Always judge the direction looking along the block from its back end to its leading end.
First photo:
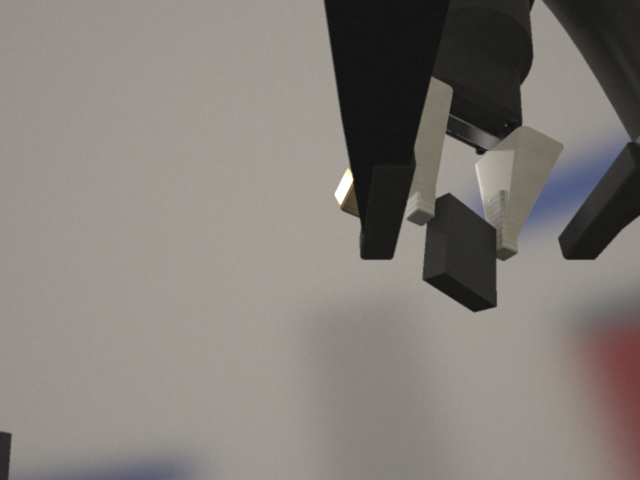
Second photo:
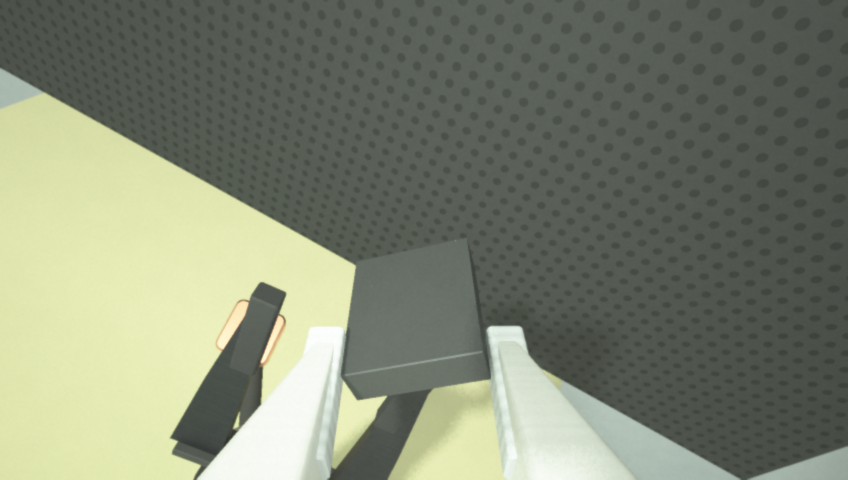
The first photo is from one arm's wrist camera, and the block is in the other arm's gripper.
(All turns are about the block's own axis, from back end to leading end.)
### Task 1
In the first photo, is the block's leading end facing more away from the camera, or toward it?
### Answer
toward

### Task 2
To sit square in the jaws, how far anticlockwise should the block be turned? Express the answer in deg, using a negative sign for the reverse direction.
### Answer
-16

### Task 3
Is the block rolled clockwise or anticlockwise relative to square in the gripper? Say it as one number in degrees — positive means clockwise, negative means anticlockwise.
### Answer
-16
